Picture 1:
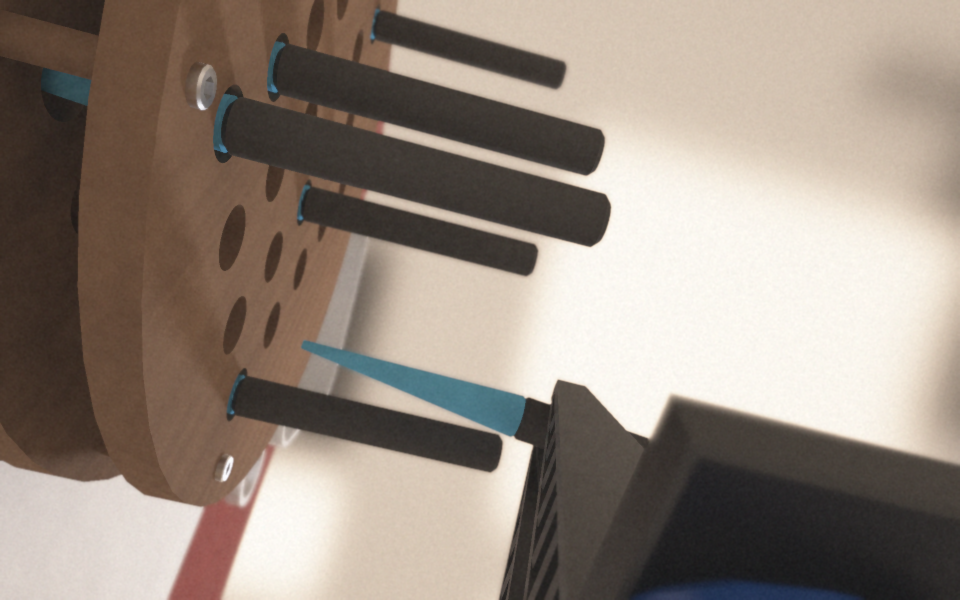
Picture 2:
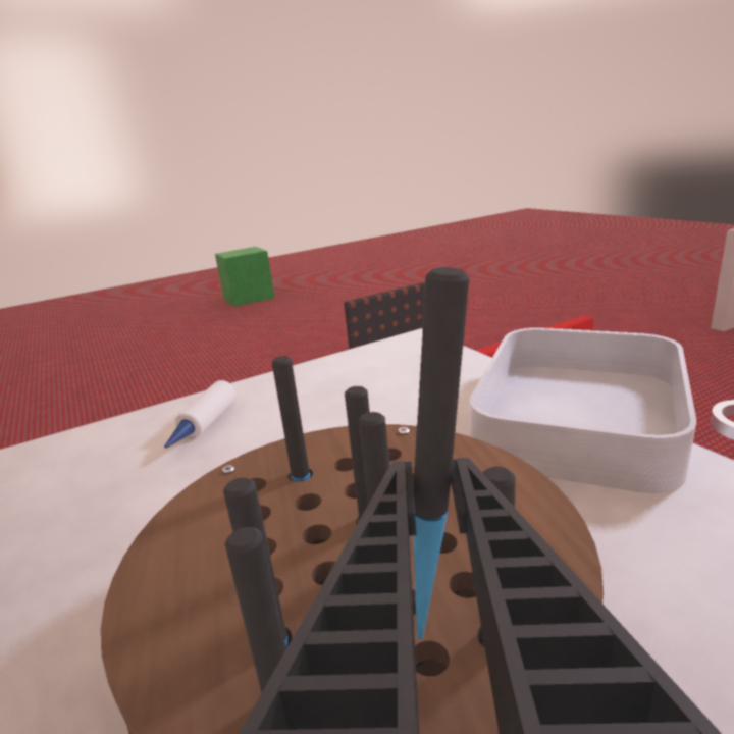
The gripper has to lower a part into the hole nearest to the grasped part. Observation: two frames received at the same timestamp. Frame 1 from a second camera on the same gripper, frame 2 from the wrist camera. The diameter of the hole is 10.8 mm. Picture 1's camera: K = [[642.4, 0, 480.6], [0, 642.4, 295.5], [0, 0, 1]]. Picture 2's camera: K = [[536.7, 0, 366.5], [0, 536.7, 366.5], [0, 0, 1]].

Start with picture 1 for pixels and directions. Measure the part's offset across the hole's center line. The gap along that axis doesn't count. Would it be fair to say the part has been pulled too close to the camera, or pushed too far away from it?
pulled

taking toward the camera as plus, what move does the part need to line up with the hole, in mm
-4.7 mm

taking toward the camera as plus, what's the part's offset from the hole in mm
+4.7 mm

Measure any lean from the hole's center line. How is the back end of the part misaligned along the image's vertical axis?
Tilted down

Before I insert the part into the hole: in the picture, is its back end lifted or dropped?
Dropped

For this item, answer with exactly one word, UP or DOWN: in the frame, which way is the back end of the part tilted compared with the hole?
DOWN

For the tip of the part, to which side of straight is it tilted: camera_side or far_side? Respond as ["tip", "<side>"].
["tip", "camera_side"]

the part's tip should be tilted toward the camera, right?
no

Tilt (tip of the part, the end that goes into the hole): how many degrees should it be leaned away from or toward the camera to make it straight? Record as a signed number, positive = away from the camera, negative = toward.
3°
